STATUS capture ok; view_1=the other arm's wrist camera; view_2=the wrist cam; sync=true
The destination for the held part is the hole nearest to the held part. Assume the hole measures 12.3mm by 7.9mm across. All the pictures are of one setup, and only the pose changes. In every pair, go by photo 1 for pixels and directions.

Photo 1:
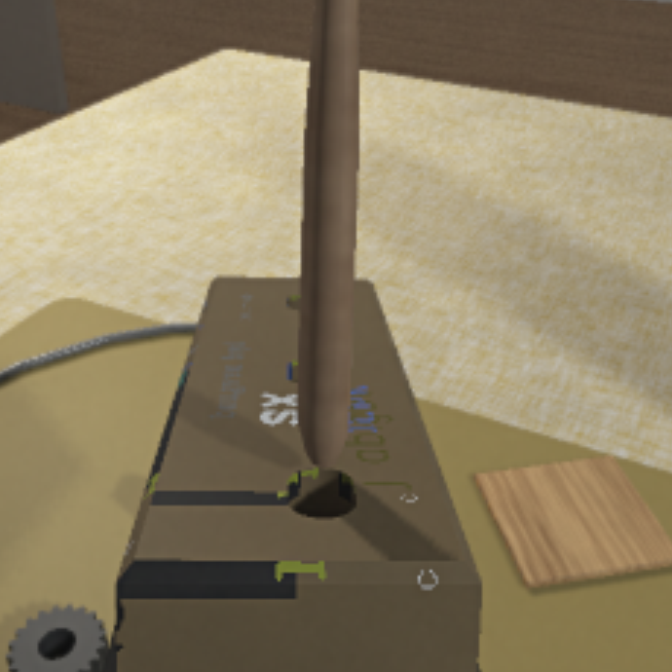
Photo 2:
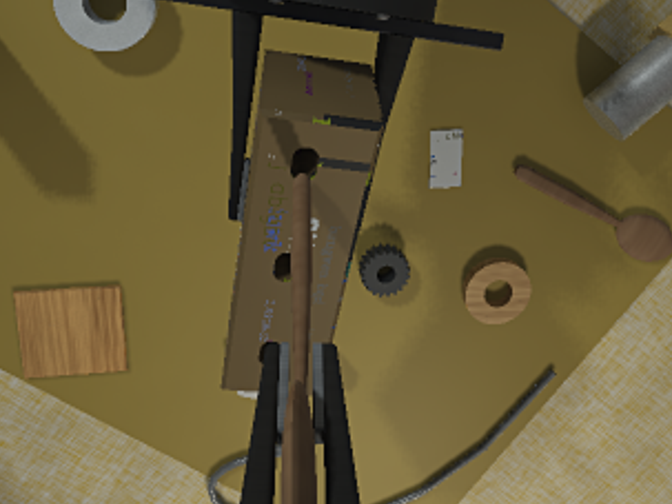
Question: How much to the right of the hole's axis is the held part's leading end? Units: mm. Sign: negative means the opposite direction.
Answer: -0.2

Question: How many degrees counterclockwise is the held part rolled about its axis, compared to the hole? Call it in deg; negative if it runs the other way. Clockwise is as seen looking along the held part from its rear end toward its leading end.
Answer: 14

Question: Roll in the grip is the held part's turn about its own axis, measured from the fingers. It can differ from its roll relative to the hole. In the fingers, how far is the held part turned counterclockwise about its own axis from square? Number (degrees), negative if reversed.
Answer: 7

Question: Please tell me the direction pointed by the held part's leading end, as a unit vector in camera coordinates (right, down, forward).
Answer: [-0.03, 0.99, 0.17]

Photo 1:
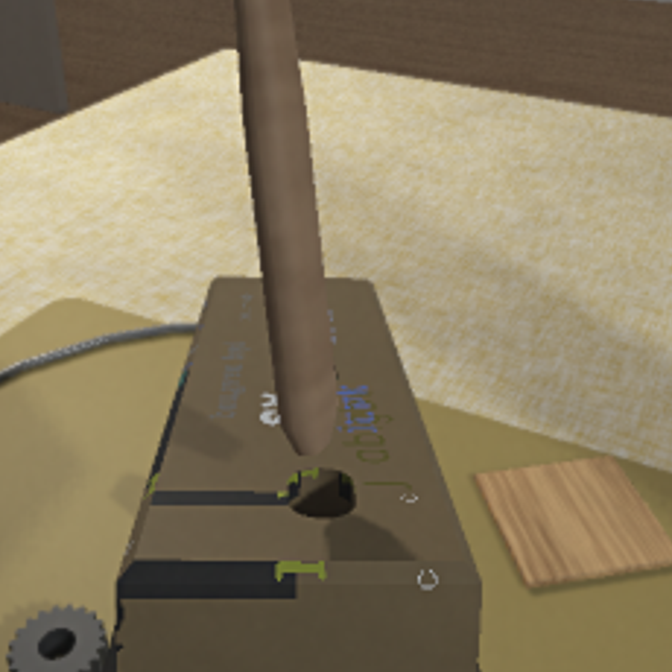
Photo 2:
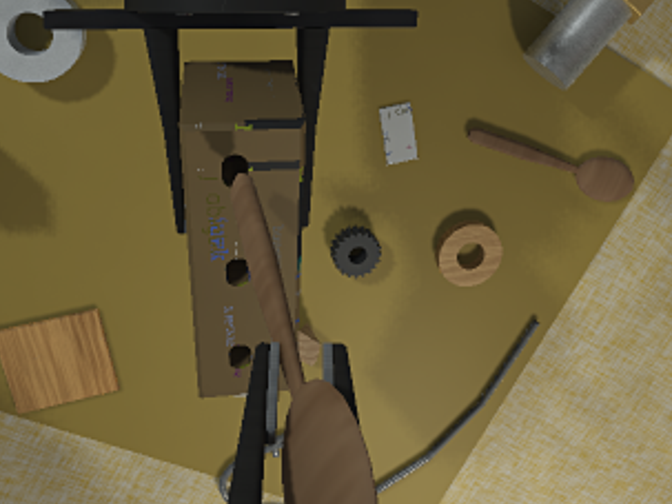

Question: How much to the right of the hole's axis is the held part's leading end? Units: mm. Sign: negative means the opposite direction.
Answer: -1.1

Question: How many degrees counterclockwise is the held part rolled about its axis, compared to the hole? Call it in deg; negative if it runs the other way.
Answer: -25

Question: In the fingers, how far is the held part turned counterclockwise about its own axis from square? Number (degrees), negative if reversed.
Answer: -25

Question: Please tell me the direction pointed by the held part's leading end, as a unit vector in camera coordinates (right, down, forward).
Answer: [0.11, 0.98, 0.17]

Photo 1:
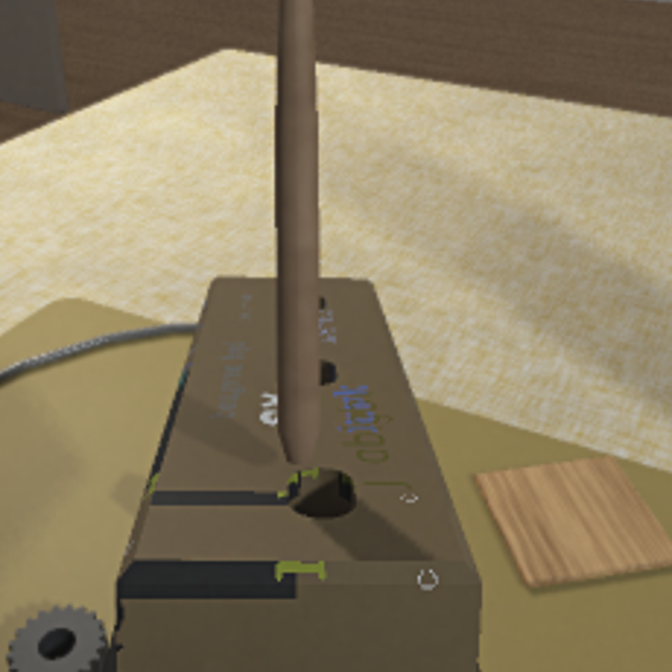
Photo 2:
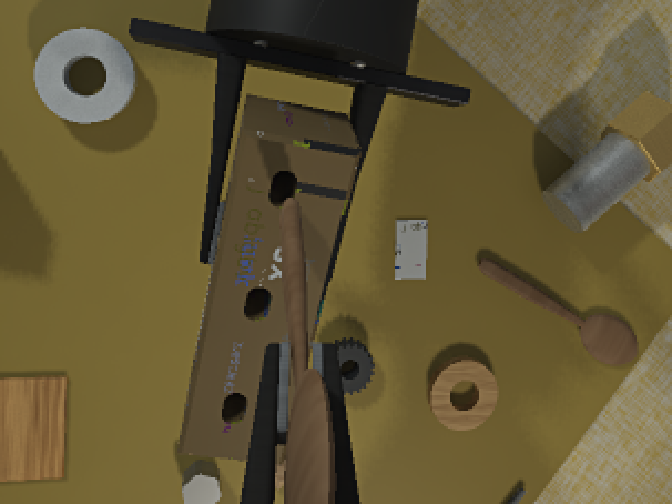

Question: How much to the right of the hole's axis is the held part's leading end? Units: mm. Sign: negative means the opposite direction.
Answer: -2.8

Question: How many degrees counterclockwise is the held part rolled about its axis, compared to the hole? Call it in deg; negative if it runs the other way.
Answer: -1

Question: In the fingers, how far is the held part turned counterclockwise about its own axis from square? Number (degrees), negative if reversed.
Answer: -11

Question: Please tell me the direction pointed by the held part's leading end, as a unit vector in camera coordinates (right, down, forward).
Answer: [0.01, 1.00, 0.09]

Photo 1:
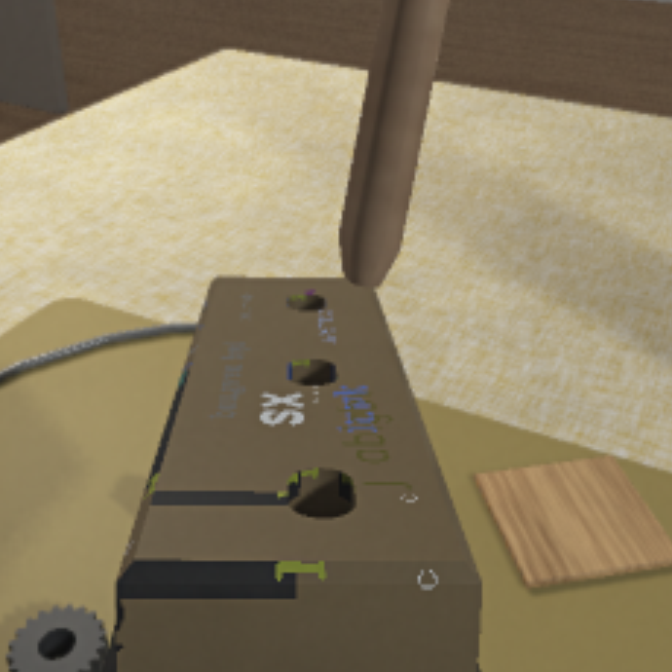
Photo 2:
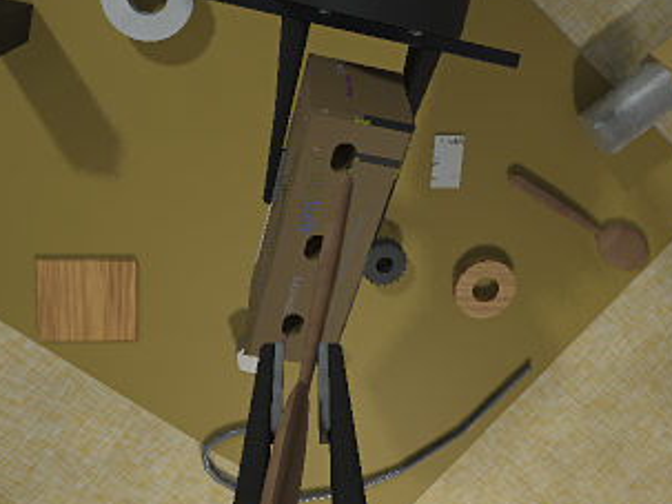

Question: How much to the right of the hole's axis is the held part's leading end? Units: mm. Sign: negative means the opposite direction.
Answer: 3.6

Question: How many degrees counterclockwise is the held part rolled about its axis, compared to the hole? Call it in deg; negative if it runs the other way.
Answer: 11

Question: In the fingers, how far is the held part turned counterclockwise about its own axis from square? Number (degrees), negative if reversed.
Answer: 0

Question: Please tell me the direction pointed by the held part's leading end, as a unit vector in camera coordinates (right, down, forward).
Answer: [-0.18, 0.98, 0.12]
